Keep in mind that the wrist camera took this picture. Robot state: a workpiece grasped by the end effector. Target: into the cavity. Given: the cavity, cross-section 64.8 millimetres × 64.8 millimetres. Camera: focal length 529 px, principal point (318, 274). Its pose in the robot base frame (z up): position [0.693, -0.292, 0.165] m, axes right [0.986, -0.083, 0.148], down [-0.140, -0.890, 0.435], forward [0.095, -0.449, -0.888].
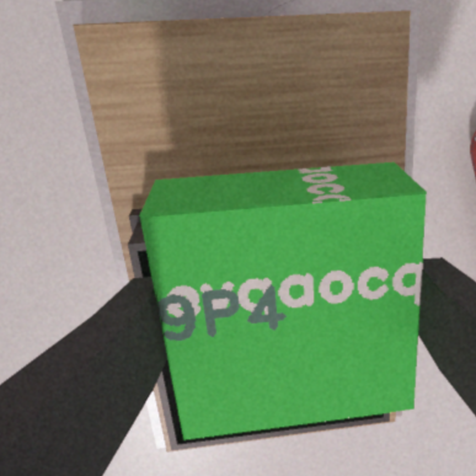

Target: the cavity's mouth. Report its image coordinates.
(275, 344)

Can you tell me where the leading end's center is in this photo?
(285, 276)

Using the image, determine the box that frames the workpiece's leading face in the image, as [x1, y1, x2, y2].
[155, 161, 393, 377]

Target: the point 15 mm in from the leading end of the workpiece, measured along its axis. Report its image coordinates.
(291, 304)

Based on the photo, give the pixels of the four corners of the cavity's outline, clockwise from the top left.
(137, 251), (388, 228), (383, 417), (177, 445)

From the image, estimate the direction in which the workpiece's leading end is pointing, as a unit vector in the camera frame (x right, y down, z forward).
[-0.15, -0.44, 0.89]

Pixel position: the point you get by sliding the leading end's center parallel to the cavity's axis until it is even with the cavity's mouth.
(284, 274)

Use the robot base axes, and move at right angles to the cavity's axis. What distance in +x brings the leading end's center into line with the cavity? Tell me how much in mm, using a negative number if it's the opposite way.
-5

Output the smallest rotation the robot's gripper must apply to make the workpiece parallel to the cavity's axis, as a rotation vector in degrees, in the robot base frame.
[0, 0, 0]

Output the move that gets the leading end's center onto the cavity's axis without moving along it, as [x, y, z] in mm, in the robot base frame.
[-5.2, -21.7, 0.0]

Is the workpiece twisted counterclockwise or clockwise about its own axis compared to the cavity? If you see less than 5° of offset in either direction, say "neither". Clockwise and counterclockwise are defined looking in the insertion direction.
neither

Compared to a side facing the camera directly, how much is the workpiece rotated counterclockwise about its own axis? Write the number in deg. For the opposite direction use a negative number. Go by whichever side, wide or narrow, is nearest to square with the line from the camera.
-7

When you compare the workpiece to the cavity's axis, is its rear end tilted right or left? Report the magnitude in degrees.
0°

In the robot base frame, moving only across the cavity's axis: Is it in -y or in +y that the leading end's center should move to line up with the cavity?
-y

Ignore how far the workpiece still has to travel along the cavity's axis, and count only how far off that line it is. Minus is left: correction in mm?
-6 mm

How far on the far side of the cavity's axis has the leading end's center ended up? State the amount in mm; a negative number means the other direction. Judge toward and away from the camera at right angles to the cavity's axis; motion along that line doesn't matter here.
-22

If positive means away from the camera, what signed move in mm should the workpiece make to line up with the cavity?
+22 mm
